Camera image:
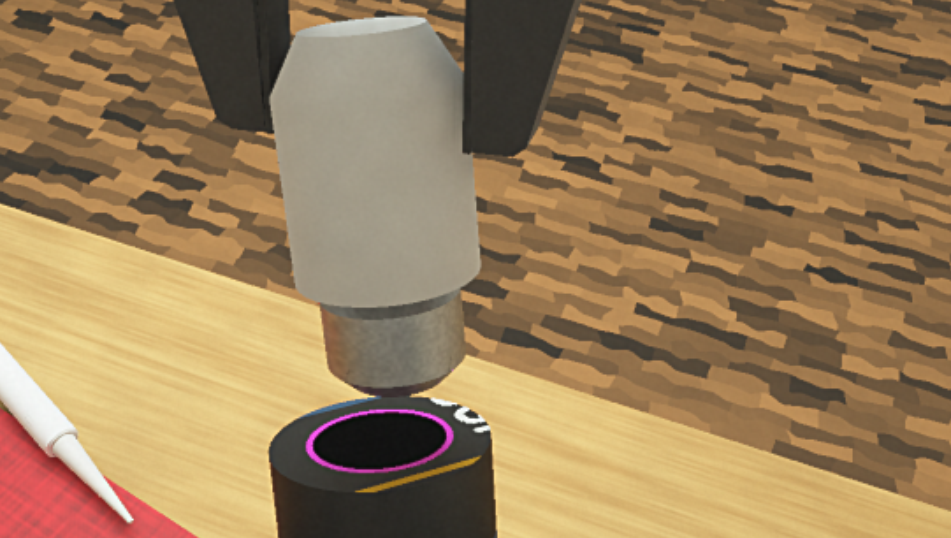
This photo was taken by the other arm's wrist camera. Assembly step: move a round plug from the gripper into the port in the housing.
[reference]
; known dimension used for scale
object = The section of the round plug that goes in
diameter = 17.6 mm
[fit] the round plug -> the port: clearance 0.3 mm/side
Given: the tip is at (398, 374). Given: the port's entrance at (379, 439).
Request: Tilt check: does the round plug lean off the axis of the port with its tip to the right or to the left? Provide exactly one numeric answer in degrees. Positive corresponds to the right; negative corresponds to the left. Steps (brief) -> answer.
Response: Tip at (398, 374)
30 mm back along its center line: (374, 144)
If it were straight, that would be at (379, 140)
The difference has a component of 6.2 px to the left
At about 8.42 px/mm, that's 6.2 / 8.42 = 0.7 mm
Its back end leans asin(0.7 / 30) = 1° that way, so its tip points to the right
Answer: 1
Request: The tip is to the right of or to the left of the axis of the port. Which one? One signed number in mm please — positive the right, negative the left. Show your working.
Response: Tip at (398, 374), port at (379, 439)
Gap along the axis ≈ 11.2 mm
Pushed straight in, it lands at (405, 455)
Its miss has a component of 24.0 px to the right
Scale that way ≈ 7.56 px/mm
Offset = 24.0 / 7.56 = 3.2 mm
Answer: 3.2
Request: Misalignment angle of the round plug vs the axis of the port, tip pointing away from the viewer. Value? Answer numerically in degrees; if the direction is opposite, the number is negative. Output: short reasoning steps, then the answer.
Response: Tip at (398, 374)
30 mm back along its center line: (374, 144)
If it were straight, that would be at (379, 140)
The difference has a component of 2.8 px toward the viewer
At about 1.26 px/mm, that's 2.8 / 1.26 = 2.2 mm
Its back end leans asin(2.2 / 30) = 4° that way, so its tip points away from the viewer
Answer: 4
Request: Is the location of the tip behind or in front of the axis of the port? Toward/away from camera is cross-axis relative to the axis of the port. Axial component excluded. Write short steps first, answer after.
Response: Tip at (398, 374), port at (379, 439)
Gap along the axis ≈ 11.2 mm
Pushed straight in, it lands at (405, 455)
Its miss has a component of 18.4 px toward the viewer
Scale that way ≈ 3.25 px/mm
Offset = 18.4 / 3.25 = 5.7 mm
Answer: In front
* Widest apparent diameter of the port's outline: 135 px
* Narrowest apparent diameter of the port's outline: 57 px
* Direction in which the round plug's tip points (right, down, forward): [0.10, 0.94, 0.32]
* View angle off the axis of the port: 65 degrees
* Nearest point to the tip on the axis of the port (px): (372, 361)
